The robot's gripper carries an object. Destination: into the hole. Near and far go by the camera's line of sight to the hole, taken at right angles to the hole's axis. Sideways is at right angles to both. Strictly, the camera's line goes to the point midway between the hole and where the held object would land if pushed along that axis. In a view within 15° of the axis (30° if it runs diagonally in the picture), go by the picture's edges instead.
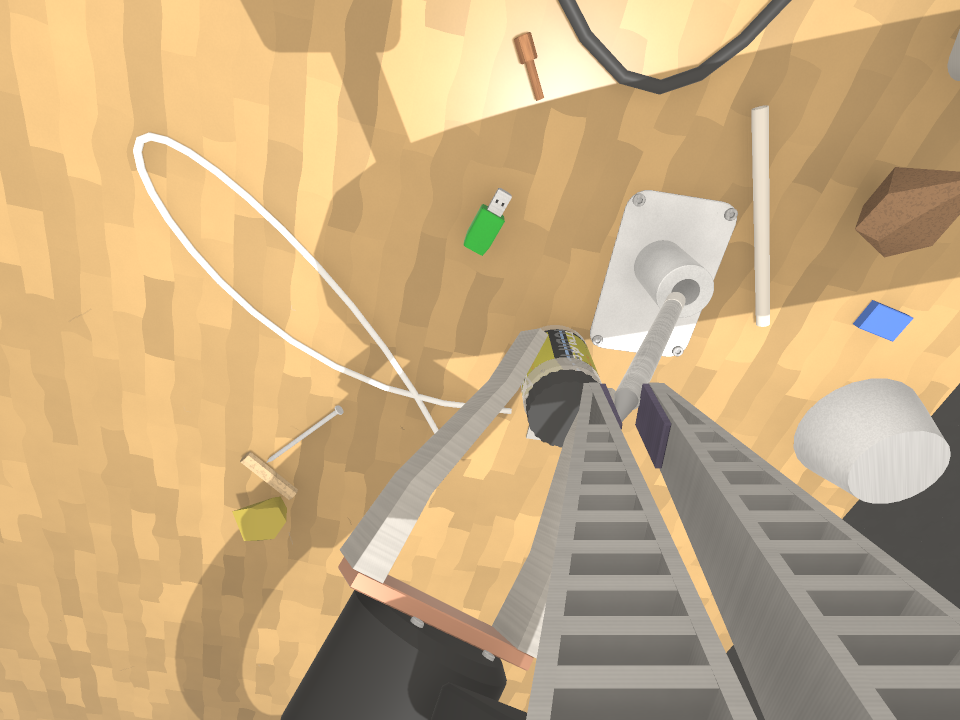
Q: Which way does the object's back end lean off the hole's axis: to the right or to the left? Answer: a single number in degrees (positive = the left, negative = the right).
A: 19
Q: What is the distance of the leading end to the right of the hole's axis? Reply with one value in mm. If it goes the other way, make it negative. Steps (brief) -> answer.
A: Leading end at (676, 299), hole at (685, 292)
Gap along the axis ≈ 4.0 mm
Pushed straight in, it lands at (673, 296)
Its miss has a component of 11.8 px to the left
Scale that way ≈ 2.16 px/mm
Offset = 11.8 / 2.16 = 5.5 mm
So: -5.5
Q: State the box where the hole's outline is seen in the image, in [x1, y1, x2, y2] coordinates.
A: [670, 278, 700, 305]
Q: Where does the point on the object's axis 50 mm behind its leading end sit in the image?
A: (655, 341)
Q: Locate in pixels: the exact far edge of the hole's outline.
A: (693, 301)
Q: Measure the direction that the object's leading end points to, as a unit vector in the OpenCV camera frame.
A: [0.47, -0.44, 0.77]
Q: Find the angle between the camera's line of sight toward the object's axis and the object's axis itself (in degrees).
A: 22°
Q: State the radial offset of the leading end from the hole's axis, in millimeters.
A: 6.0 mm
